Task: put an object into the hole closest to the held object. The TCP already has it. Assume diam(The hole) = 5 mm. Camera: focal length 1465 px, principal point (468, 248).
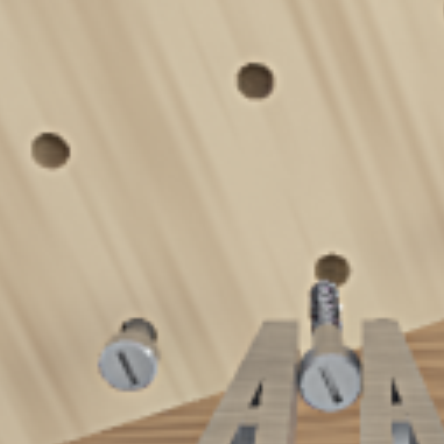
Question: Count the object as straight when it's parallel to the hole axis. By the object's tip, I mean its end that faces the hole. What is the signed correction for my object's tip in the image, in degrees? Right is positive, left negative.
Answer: 3.5°

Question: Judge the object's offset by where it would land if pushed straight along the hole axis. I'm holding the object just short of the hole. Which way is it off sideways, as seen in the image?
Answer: Left.

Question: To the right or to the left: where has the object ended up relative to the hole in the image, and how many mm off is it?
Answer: To the left, 0.9 mm

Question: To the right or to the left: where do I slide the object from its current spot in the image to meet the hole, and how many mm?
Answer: To the right, 0.9 mm
